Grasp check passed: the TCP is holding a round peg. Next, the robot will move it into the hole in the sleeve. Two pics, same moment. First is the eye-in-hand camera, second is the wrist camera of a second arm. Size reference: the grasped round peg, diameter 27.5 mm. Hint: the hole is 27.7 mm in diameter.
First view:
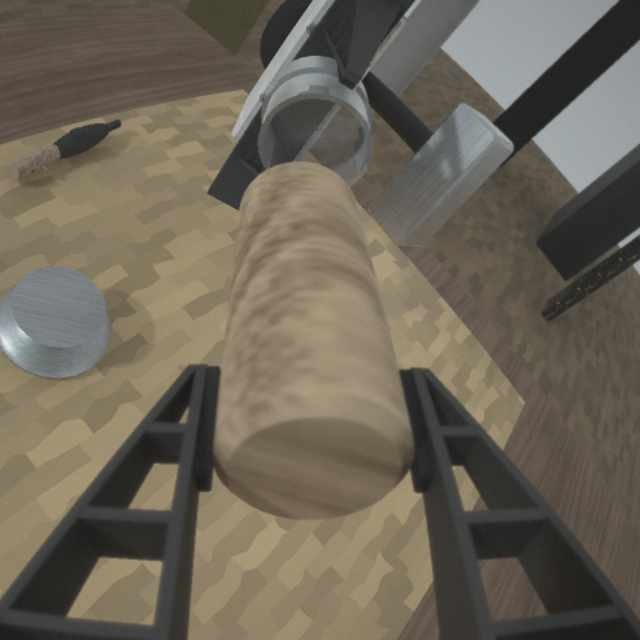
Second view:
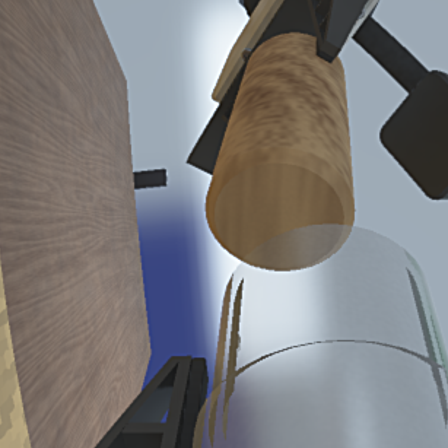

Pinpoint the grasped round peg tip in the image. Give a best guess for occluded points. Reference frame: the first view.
(298, 211)
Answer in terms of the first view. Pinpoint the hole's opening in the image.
(315, 146)
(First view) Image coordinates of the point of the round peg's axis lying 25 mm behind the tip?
(302, 269)
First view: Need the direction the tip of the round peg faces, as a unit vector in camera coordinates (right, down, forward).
[0.02, -0.73, 0.68]
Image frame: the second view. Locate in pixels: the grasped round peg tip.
(278, 219)
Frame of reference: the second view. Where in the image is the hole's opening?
(327, 313)
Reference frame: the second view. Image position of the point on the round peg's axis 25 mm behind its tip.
(286, 155)
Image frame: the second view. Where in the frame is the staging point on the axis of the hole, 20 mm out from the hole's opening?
(321, 241)
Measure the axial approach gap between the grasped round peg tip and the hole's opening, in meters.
0.0263
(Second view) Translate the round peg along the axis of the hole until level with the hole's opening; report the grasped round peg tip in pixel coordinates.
(277, 310)
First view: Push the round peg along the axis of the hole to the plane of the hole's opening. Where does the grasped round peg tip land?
(302, 168)
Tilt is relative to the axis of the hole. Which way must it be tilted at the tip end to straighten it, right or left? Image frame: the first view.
right
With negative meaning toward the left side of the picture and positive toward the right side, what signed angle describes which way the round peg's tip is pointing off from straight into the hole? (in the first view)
-4°
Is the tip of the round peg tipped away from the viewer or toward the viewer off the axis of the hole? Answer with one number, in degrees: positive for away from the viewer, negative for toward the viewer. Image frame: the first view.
1
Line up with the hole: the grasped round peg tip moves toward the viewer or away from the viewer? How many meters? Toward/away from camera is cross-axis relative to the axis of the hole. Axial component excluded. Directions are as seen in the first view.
0.0067 m toward
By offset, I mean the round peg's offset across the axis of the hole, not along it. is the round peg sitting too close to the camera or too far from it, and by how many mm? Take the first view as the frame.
too far from the camera, 6.7 mm
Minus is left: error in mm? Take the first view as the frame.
-3.1 mm
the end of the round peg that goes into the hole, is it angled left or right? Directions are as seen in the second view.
left
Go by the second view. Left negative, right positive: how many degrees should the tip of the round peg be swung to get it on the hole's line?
3°
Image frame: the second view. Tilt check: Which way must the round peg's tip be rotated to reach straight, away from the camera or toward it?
The tip must be rotated 3° toward the camera.
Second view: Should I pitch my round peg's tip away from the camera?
No.
